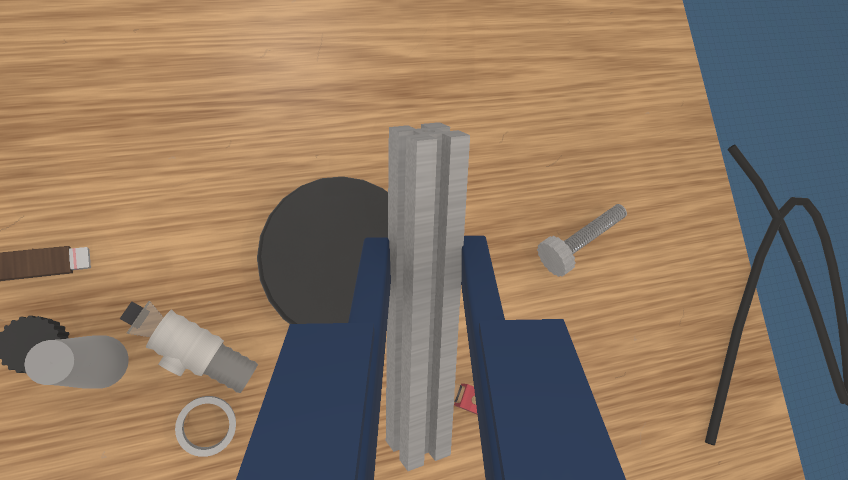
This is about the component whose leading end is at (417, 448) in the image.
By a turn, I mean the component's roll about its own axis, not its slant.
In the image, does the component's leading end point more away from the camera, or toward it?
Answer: Away
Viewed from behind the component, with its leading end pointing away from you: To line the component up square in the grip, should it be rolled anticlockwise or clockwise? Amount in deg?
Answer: Clockwise, 29°
